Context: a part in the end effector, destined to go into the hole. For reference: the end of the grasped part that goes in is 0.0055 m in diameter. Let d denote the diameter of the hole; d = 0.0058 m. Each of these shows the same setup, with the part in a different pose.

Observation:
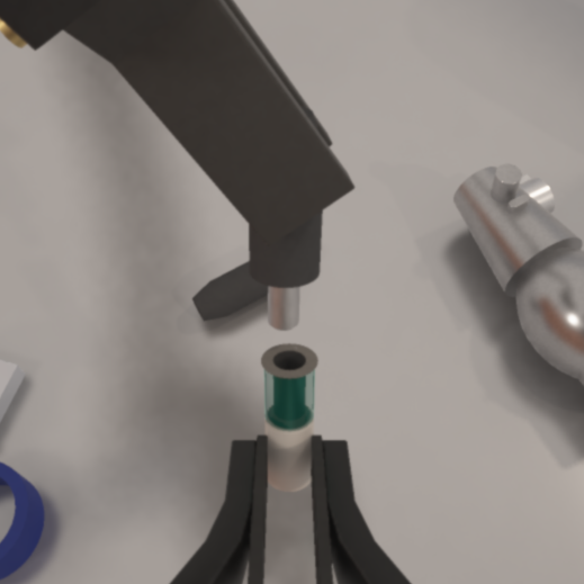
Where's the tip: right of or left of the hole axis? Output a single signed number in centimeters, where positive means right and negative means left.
-0.11
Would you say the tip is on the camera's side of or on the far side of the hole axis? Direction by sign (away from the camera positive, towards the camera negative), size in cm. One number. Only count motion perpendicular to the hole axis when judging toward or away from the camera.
0.48
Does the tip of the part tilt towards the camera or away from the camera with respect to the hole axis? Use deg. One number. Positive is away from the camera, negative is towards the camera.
-1
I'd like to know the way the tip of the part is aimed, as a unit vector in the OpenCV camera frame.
[-0.02, 0.89, 0.45]
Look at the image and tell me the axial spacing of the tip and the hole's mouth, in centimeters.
0.41 cm

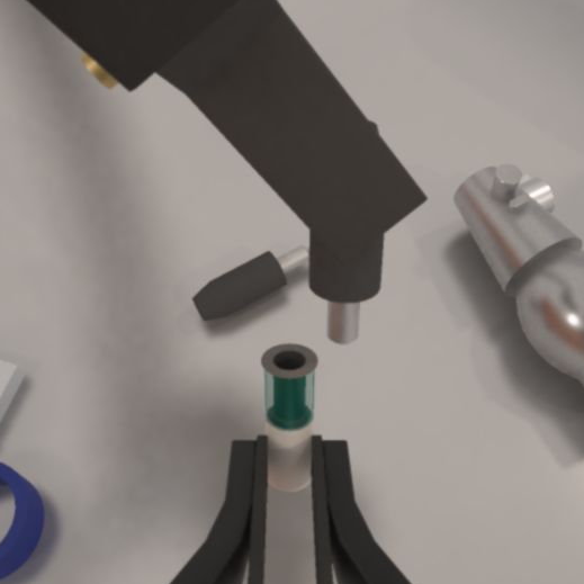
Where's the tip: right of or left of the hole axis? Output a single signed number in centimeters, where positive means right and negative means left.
0.91
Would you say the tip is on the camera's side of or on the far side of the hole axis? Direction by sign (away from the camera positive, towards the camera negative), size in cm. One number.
0.26
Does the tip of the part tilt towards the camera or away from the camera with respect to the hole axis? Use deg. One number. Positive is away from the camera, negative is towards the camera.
0
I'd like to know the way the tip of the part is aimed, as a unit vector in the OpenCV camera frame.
[0.00, 0.88, 0.47]
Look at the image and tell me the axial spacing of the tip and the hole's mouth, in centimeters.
0.31 cm

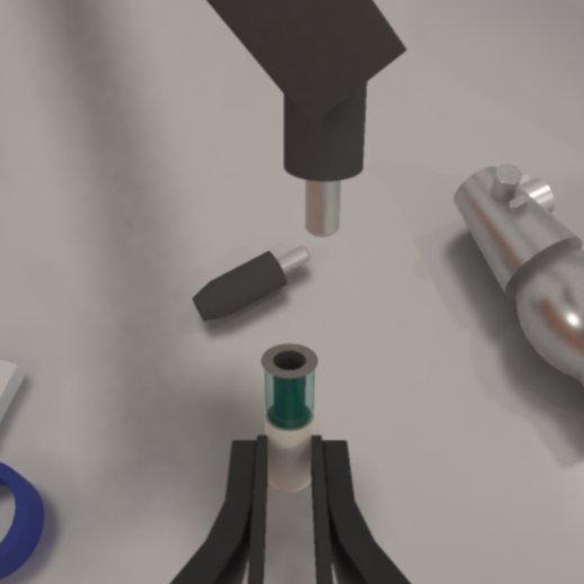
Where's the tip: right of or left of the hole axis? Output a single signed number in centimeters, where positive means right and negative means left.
0.51
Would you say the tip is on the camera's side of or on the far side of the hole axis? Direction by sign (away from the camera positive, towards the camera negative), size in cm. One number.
0.04
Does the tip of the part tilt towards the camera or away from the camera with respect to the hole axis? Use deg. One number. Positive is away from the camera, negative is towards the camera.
-1
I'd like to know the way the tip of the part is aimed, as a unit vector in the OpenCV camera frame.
[0.00, 0.89, 0.45]
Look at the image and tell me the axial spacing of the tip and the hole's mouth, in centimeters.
2.49 cm

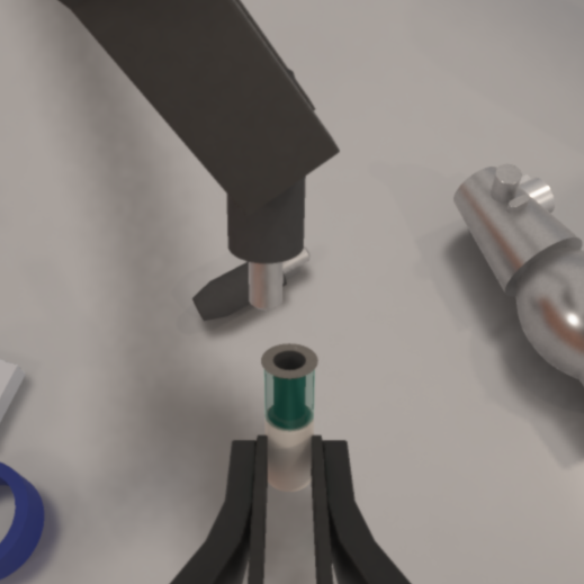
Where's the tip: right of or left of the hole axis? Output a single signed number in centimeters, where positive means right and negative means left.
-0.40
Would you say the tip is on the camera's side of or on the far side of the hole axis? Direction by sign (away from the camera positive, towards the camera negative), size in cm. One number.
-0.04
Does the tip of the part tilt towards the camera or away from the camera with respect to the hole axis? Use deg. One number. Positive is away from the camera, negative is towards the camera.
0
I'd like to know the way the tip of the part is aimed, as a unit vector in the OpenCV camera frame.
[-0.01, 0.89, 0.46]
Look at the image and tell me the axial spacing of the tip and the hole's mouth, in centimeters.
1.19 cm

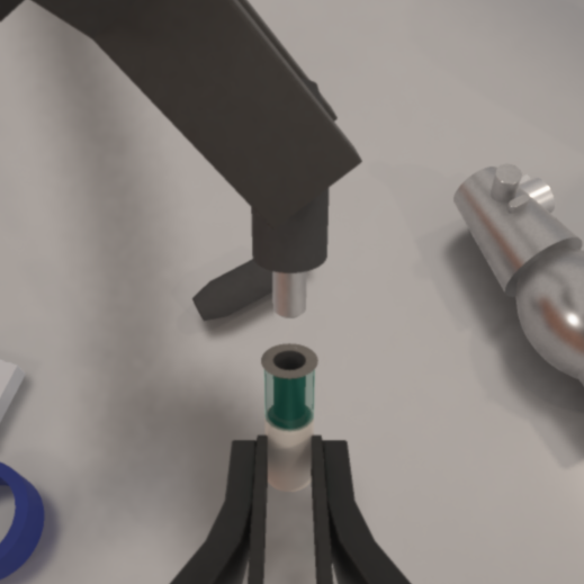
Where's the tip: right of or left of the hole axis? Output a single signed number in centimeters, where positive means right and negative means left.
0.00
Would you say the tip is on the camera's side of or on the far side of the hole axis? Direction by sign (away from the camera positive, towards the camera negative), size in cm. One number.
0.00
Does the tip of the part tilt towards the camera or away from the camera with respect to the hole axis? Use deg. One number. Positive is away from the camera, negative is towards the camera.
0
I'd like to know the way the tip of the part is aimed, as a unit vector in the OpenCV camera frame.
[0.00, 0.88, 0.47]
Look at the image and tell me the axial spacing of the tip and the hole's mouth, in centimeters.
1.00 cm

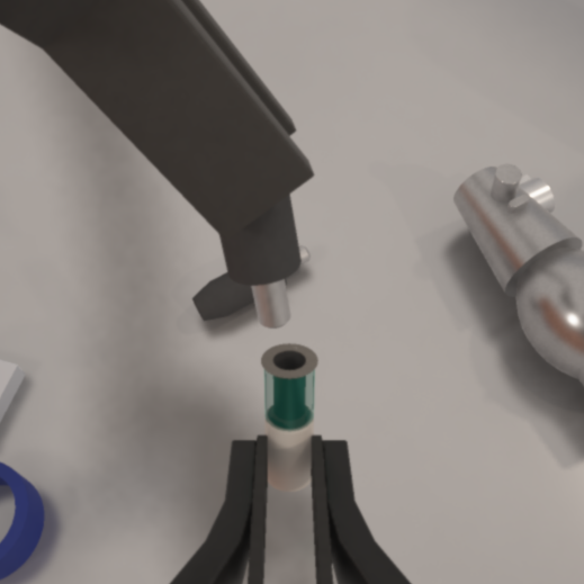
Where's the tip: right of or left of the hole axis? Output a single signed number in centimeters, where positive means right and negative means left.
-0.23
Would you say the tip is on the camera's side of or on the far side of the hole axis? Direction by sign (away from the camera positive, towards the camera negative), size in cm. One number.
-0.01
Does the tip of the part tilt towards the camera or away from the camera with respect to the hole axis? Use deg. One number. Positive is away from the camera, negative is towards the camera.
0
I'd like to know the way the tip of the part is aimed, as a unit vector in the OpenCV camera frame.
[0.16, 0.87, 0.46]
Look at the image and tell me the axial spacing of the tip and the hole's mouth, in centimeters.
0.81 cm

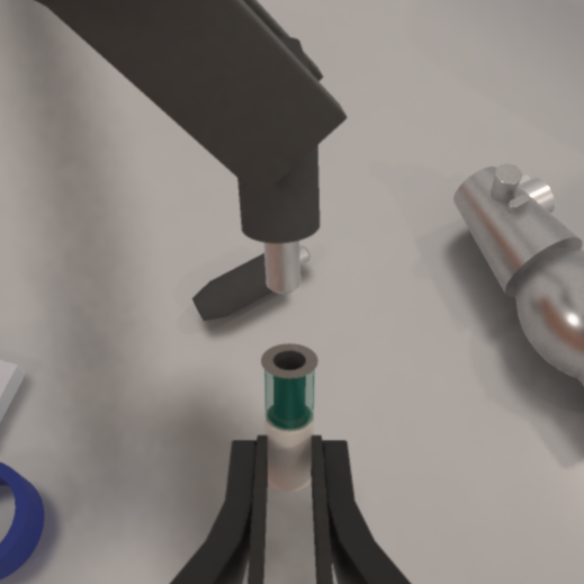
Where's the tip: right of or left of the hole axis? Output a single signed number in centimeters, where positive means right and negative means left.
-0.09
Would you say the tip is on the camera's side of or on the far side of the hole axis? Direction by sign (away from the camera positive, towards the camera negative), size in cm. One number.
-0.32
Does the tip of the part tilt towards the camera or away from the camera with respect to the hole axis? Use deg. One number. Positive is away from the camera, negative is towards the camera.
-1
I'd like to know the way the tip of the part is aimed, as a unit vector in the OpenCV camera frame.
[0.04, 0.89, 0.45]
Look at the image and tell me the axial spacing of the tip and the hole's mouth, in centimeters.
1.67 cm
